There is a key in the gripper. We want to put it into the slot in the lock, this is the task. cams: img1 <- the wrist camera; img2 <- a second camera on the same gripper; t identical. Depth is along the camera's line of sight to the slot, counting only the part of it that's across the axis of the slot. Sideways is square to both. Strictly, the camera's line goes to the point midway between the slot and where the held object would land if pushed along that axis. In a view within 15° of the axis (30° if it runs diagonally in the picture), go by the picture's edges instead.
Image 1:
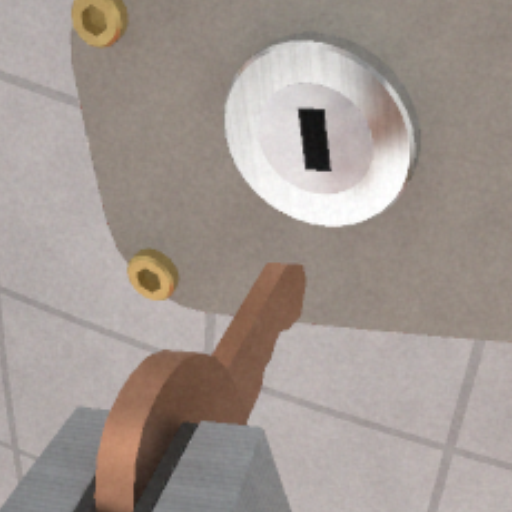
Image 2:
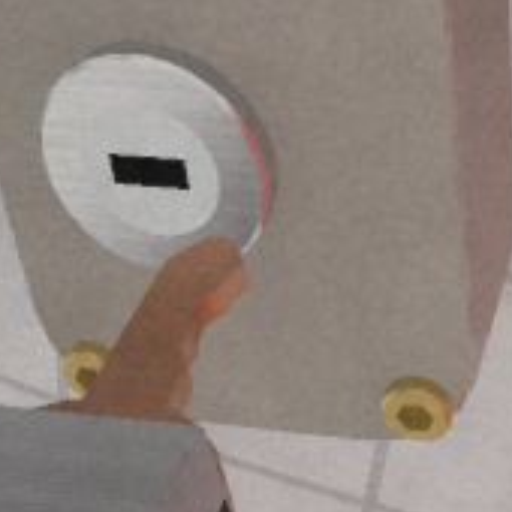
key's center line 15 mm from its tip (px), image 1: (237,374)
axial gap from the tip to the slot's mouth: 8.6 mm
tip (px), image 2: (222,248)
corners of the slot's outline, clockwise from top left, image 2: (108,153), (184,159), (190,189), (115,183)

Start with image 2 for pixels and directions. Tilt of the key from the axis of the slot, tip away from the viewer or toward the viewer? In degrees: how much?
0 degrees
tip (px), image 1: (294,272)

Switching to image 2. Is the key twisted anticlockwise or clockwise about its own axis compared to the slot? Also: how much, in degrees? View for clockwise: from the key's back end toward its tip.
anticlockwise, 3 degrees

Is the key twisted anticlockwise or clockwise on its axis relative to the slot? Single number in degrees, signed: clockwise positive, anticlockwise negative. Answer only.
-3
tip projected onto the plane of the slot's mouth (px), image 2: (261,183)
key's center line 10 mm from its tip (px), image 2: (173,335)

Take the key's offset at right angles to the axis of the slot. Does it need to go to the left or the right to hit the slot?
left
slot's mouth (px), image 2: (149,171)
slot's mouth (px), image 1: (314,139)
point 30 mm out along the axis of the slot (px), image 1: (185,328)
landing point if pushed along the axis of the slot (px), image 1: (322,224)
